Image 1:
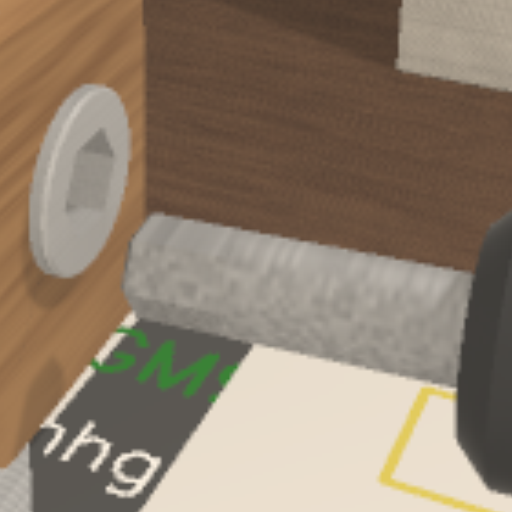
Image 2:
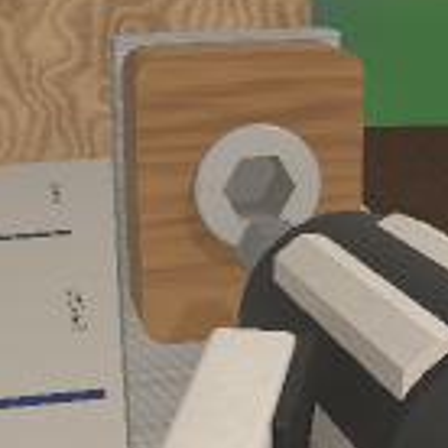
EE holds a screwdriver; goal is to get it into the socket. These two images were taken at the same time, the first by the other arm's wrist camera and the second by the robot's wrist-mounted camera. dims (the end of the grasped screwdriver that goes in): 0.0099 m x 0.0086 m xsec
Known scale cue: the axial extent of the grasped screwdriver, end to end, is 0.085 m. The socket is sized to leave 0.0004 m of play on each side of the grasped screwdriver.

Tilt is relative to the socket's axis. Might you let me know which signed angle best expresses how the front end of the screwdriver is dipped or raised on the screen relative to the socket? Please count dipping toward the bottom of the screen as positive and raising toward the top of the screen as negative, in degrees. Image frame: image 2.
+1.7°

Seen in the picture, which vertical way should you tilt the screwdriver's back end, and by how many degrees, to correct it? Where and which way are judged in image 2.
Down, 1.7°

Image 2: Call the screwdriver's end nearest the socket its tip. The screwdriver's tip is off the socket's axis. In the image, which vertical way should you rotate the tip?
Up

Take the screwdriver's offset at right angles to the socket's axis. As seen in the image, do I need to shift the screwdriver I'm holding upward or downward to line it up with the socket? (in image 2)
upward

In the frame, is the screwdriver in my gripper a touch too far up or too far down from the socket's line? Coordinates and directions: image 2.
down

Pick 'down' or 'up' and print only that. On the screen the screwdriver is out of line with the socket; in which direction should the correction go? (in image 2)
up
